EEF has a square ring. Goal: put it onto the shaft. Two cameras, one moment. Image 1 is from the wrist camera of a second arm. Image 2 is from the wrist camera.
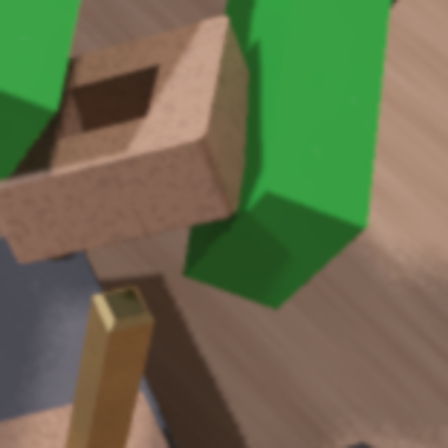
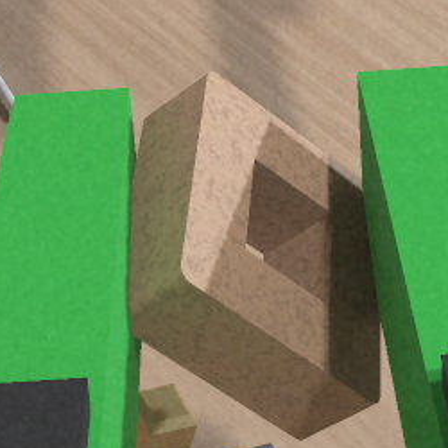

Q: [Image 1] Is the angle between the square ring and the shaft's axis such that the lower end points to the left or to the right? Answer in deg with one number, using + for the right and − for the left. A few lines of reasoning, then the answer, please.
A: Lower end at [139, 176]
10 mm back along its center line: [112, 113]
If it were straight, that would be at [149, 122]
The difference has a component of 38.8 px to the left
At about 7.91 px/mm, that's 38.8 / 7.91 = 4.9 mm
Its tail end leans asin(4.9 / 10) = 29° that way, so its lower end points to the right
Answer: 29
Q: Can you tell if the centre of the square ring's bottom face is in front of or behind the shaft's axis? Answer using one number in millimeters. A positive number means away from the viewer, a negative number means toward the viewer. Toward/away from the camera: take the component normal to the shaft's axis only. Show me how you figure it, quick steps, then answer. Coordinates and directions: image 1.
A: Image 1: lower end at [139, 176], shaft at [124, 304]
Image 2: lower end at [220, 272], shaft at [164, 403]
Let g be the gap along the axis, d the offset away from image 1's camera, and s the offset to the right in image 1
s ≈ -1.3 mm
In image 1 it looks 16.8 mm out along the axis: 0.63 g + 0.77 d = 16.8
In image 2 it looks 15.5 mm out along the axis: 0.7 g - 0.7 d - 0.12 s = 15.5
Solving: g = 24.1 mm, d = 2.1 mm
Answer: 2.1
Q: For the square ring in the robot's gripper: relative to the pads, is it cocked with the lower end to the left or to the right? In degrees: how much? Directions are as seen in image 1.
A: Right, 46 deg
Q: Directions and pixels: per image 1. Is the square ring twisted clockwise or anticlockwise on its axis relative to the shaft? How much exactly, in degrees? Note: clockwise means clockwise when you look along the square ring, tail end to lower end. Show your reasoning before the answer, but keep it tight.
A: Across its lower end, its midline runs from [36, 201] to [247, 149]
Matched to the shaft, that would run from [38, 228] to [239, 123]
So it's rolled about 28° clockwise
Answer: Clockwise, 28 deg
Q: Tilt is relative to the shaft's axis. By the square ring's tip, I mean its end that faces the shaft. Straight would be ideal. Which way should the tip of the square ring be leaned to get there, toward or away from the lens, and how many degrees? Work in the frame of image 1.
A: Away from the lens, 13°
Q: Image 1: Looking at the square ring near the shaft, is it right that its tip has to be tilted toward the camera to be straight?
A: No
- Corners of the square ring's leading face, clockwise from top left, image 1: [54, 140], [257, 88], [236, 216], [16, 266]
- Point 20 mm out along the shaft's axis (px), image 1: [142, 209]
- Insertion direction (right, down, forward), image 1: [-0.03, 0.61, 0.79]
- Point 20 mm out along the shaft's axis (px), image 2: [202, 283]
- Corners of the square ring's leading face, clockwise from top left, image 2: [143, 113], [315, 233], [303, 446], [105, 320]
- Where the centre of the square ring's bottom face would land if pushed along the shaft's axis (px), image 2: [173, 418]
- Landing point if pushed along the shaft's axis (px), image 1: [116, 290]
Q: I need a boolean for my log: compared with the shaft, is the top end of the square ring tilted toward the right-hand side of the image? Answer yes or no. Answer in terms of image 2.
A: yes
